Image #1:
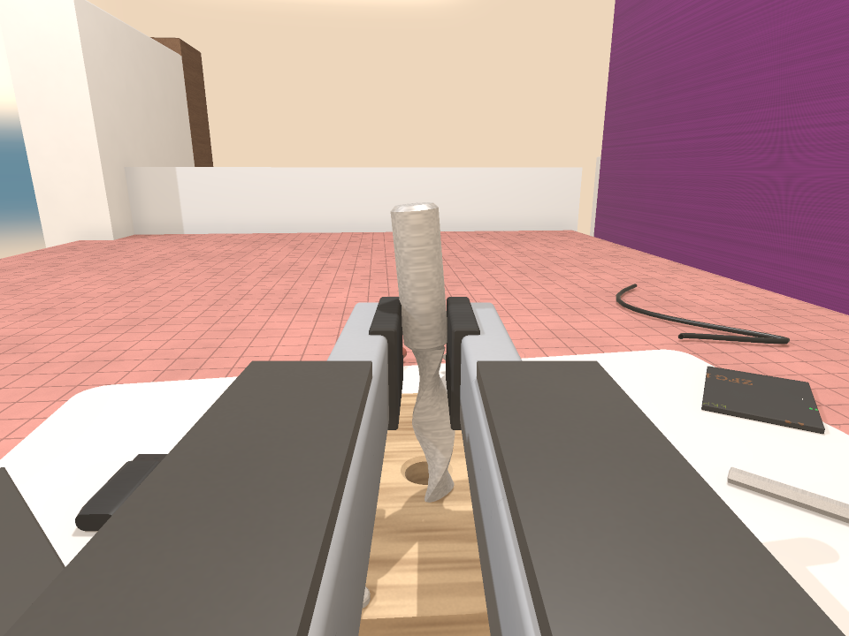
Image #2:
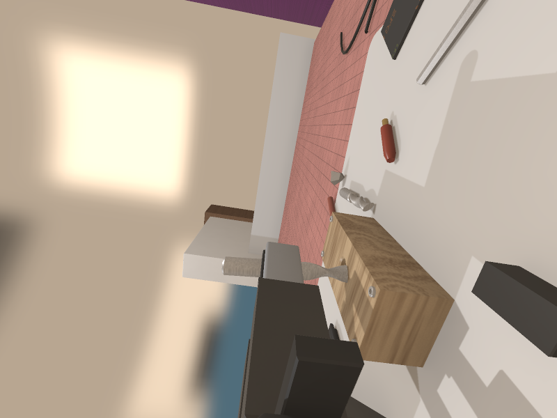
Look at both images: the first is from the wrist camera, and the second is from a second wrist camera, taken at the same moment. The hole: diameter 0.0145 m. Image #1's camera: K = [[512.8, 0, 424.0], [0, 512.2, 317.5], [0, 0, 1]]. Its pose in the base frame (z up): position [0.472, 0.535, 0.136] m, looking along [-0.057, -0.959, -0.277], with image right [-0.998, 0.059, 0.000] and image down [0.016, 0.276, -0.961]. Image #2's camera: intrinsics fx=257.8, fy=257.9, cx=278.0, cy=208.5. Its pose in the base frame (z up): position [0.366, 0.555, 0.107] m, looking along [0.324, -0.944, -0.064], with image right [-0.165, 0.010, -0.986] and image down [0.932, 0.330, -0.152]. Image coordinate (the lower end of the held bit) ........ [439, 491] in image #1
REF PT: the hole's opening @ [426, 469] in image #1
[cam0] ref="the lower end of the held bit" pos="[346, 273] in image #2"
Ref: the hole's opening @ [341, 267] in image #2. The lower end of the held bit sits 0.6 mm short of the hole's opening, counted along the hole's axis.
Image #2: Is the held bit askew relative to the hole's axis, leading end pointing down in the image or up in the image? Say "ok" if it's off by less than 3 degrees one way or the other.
Up

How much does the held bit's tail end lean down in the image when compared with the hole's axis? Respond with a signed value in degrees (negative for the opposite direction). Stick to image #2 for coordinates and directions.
4

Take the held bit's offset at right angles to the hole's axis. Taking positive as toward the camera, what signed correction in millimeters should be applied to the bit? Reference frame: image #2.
-13 mm

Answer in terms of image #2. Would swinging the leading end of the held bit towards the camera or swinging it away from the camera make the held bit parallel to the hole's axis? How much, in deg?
3 degrees away
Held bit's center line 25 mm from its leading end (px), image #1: [433, 418]
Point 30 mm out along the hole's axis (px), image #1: [426, 386]
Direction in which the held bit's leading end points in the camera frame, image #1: [0.08, 0.96, 0.28]
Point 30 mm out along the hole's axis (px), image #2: [302, 262]
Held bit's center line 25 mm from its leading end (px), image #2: [311, 271]
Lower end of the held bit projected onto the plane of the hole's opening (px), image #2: [347, 273]
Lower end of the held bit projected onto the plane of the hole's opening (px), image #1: [439, 493]

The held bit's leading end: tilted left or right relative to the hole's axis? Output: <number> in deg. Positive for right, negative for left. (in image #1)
5
